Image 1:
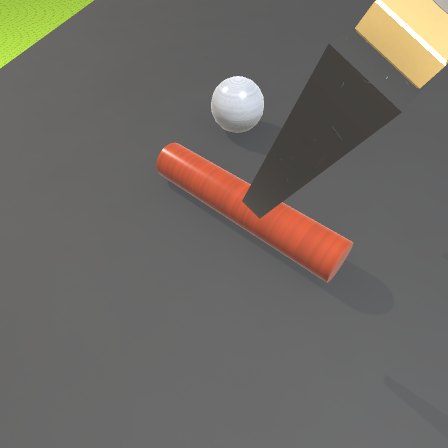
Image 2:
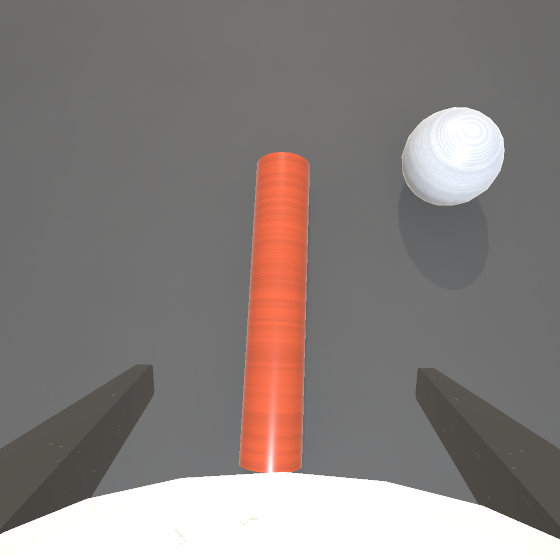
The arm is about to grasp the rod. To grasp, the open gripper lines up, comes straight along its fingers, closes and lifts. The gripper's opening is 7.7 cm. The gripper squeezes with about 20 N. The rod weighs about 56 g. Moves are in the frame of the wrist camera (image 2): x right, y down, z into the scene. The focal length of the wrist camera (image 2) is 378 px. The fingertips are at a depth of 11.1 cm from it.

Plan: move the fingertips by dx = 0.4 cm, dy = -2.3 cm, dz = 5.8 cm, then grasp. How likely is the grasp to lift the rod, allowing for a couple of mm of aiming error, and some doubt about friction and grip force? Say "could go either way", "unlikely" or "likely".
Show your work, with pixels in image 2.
Open fingertips: [206, 294] and [379, 296]
Their height above the table: 0.8 cm
Way in: clear.
The fingers overlap it by 2.0 cm from their tips.
Width at the pads: 2.4 cm
Once gripped, the pads press on it head-on.
Weight: about 56 g
Center of mass: [277, 302]
The pads can hold that.
Answer: likely

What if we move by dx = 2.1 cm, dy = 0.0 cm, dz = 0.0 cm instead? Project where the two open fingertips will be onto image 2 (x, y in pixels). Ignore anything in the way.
[225, 378] and [489, 381]

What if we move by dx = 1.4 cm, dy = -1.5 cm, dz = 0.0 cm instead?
[200, 326] and [464, 329]

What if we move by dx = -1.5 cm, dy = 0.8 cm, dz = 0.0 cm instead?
[104, 406] and [366, 410]
